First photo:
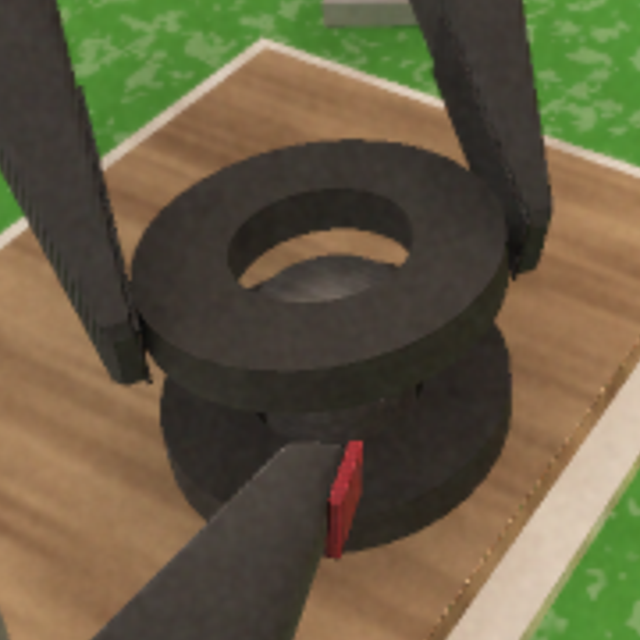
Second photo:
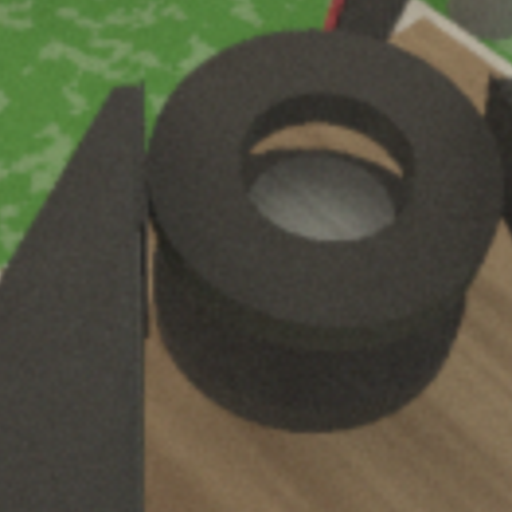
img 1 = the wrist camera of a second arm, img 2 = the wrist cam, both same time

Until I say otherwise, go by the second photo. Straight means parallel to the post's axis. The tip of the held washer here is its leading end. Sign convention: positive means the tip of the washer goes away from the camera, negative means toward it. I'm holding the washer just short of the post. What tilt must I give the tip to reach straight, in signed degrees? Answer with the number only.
-4.2
